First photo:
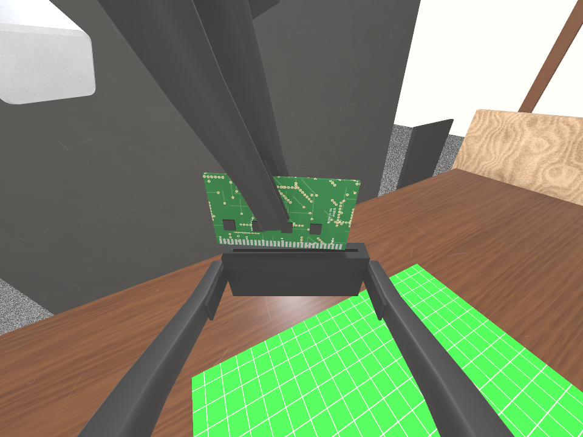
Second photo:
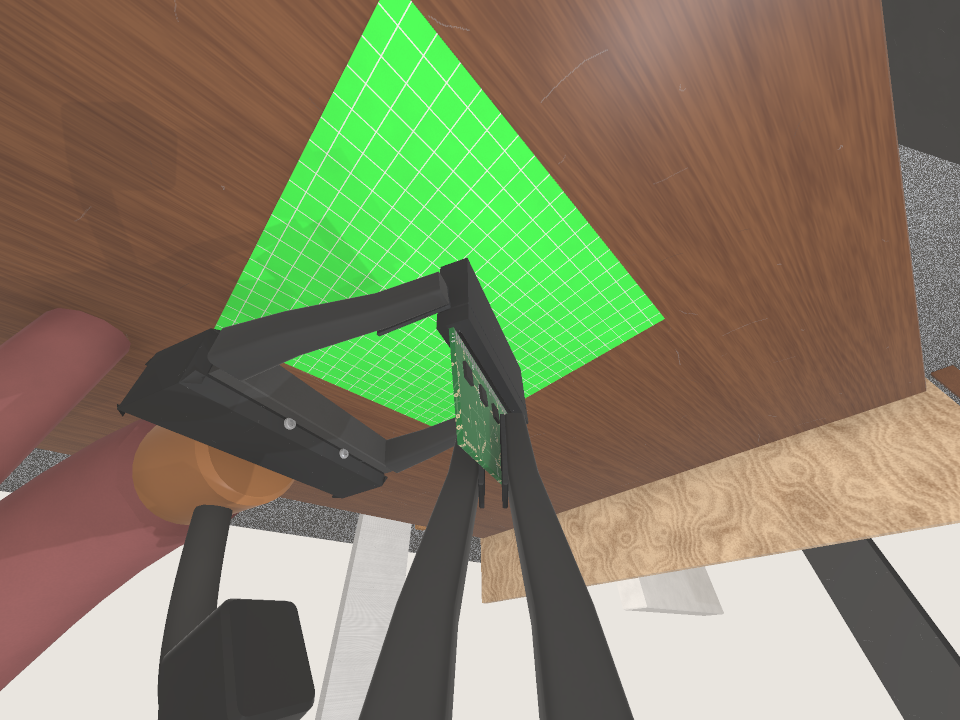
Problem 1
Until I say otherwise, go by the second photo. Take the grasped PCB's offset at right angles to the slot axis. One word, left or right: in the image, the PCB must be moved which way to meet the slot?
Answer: right
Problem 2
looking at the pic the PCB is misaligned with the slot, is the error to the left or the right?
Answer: to the left
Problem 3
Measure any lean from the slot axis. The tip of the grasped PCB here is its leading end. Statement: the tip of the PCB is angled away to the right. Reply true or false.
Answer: false
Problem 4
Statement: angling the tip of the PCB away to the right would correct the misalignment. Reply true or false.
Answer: true
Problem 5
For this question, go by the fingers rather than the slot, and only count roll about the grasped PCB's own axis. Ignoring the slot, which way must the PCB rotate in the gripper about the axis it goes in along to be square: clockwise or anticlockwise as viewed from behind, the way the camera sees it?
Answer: clockwise
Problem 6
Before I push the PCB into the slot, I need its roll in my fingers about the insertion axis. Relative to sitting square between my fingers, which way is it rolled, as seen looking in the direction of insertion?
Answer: Counterclockwise
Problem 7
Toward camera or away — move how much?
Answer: 7.1 mm away from the camera.
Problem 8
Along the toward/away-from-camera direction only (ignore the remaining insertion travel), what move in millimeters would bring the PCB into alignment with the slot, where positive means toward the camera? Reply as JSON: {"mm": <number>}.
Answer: {"mm": -7.1}
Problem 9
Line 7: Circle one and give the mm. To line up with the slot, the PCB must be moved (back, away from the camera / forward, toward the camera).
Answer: Back, away from the camera, 7.1 mm
